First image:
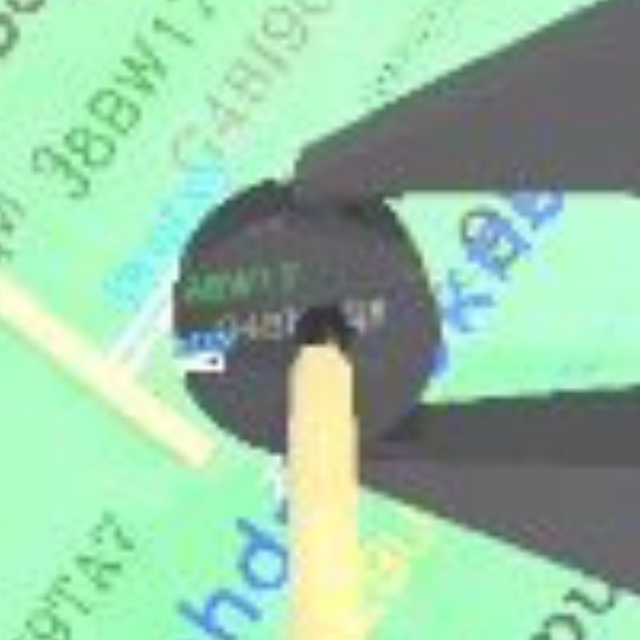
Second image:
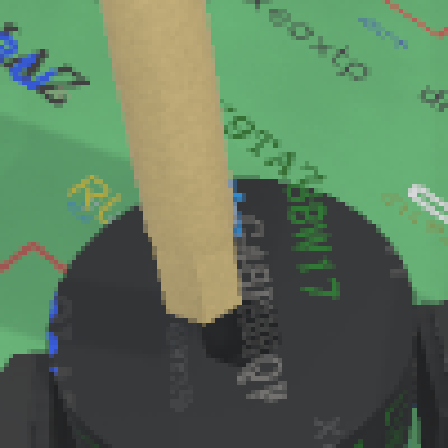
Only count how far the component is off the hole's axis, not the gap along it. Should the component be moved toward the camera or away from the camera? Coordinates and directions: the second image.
toward the camera
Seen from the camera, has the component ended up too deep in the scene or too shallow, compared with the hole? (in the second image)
Too deep
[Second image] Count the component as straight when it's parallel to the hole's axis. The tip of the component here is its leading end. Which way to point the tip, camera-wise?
Away from the camera.
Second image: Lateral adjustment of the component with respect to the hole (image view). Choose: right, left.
Right
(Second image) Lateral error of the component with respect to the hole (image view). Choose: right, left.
Left
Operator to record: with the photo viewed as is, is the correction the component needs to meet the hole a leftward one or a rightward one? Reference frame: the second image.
Rightward
